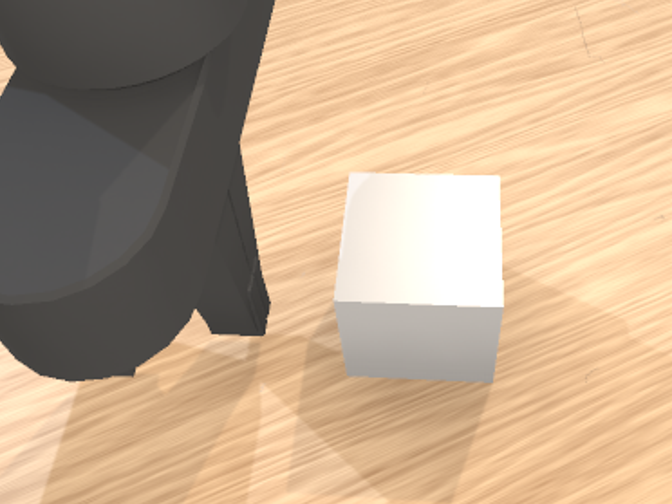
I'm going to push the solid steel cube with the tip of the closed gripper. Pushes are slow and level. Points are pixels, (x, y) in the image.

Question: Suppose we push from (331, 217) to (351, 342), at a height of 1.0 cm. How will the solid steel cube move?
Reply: It slides, and turns counterclockwise by about 10° (seen from above).
